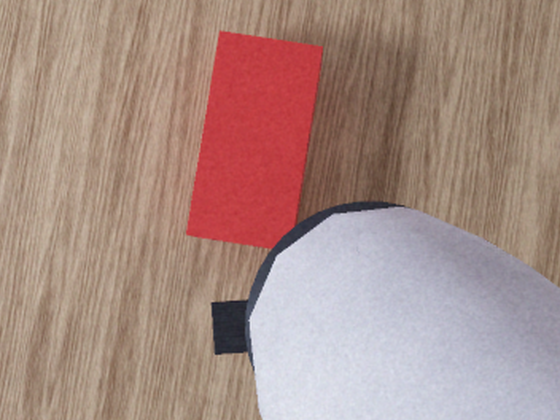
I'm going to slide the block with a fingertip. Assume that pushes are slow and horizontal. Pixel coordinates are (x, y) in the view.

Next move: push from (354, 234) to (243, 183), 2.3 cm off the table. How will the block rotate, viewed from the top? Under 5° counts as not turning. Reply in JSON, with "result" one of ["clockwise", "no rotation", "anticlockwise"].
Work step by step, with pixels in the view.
In the view, it goes mostly left.
The center of mass is at (256, 144).
The push's line passes below the center of mass.
Pushing left, below the center of mass, turns it clockwise.
Answer: {"result": "clockwise"}
